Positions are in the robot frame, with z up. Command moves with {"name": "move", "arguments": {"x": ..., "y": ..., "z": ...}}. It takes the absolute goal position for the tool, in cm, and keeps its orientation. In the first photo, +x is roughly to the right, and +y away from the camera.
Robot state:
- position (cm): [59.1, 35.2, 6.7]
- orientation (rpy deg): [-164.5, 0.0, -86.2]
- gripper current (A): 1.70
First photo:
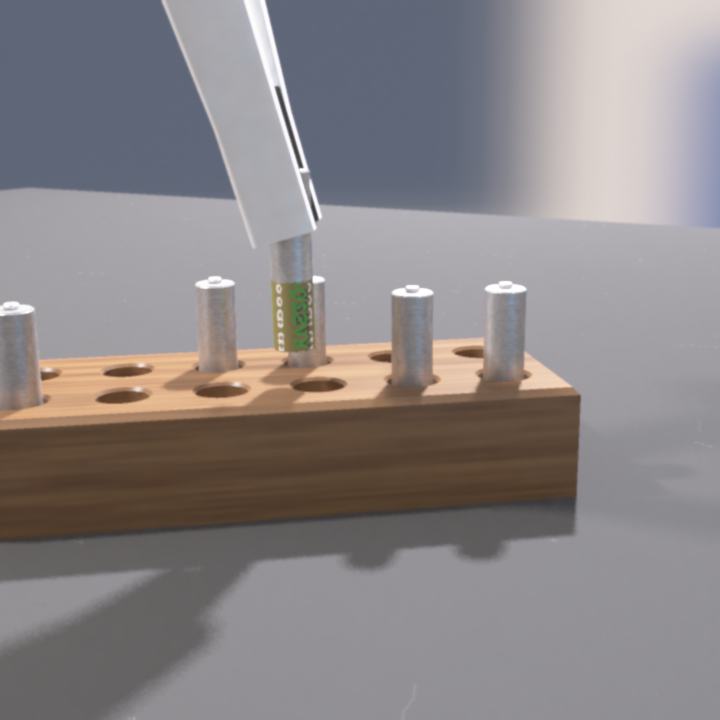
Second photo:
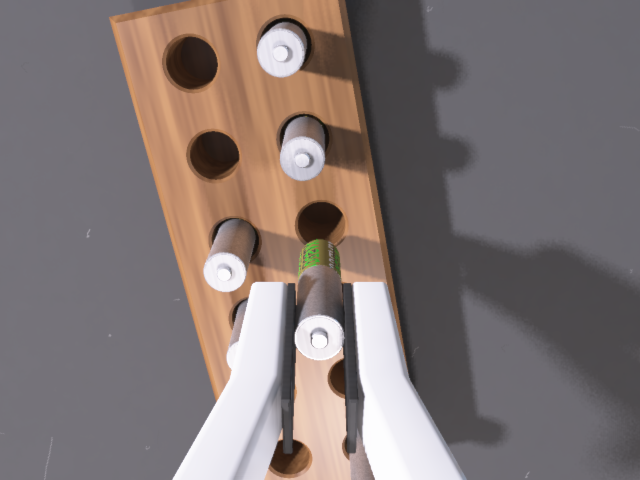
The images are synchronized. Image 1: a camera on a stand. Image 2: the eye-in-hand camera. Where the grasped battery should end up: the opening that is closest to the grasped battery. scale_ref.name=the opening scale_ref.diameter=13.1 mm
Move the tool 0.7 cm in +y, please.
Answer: {"name": "move", "arguments": {"x": 59.1, "y": 35.9, "z": 6.7}}
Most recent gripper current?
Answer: 1.70 A
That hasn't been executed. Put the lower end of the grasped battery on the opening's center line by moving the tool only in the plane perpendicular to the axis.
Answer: {"name": "move", "arguments": {"x": 59.7, "y": 35.2, "z": 6.7}}
